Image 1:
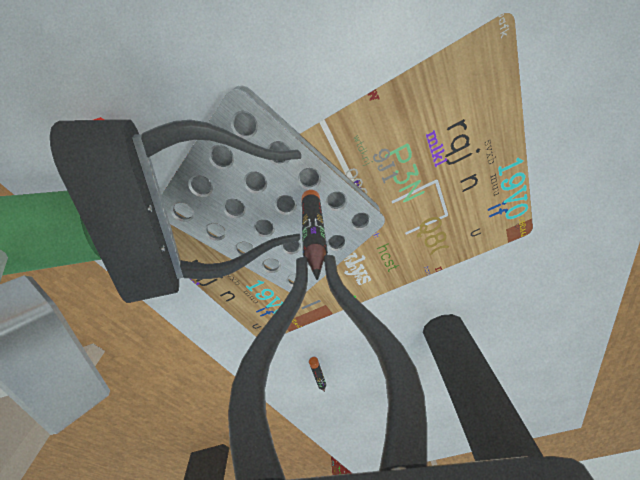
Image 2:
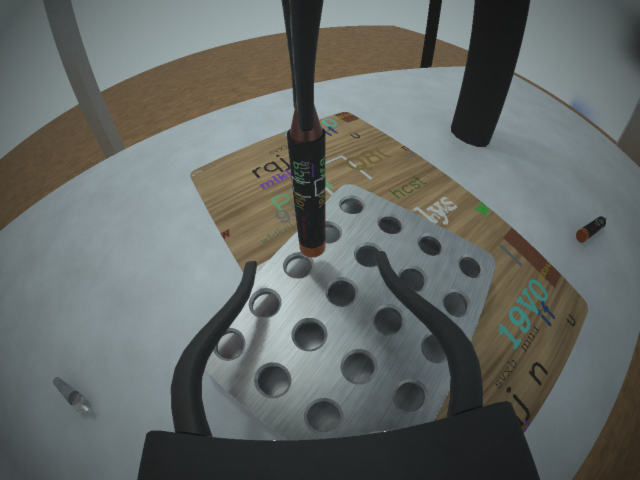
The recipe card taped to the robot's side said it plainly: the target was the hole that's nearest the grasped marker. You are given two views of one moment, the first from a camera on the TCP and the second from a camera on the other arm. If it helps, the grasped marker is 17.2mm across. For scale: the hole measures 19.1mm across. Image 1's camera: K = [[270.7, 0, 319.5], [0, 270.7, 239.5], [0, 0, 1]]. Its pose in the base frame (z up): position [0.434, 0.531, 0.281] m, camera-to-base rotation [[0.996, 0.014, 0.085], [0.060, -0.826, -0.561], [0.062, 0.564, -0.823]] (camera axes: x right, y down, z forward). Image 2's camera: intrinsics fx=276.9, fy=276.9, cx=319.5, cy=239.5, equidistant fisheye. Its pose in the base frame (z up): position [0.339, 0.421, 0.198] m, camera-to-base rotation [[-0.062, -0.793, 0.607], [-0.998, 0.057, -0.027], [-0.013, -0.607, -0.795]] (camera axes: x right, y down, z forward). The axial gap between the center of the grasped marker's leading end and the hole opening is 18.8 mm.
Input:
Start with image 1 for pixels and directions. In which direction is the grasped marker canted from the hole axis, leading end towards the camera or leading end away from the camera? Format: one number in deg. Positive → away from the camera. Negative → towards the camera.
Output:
0.0

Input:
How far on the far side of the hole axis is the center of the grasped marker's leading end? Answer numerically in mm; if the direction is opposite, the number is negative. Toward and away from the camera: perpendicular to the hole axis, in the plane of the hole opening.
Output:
11

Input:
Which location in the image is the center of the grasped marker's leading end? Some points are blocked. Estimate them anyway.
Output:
(310, 197)

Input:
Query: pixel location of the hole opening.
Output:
(309, 179)

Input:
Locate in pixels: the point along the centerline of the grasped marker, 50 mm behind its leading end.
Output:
(312, 225)

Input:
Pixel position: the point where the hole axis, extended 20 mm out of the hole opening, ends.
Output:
(310, 187)

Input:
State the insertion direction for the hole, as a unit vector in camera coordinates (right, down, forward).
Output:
[-0.06, -0.56, 0.82]

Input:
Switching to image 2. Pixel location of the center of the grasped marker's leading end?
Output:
(312, 247)

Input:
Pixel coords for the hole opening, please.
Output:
(298, 265)

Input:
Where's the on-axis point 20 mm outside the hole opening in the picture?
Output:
(296, 248)

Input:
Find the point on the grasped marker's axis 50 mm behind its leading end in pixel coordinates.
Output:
(309, 192)

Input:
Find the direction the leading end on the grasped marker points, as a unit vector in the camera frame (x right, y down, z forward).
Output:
[0.01, 0.61, 0.79]

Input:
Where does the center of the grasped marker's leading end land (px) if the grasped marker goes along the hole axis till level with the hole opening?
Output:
(313, 263)

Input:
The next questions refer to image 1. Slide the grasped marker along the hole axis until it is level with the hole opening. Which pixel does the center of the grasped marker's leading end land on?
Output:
(310, 189)

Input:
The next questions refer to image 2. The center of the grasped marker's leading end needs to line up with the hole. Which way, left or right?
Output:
left
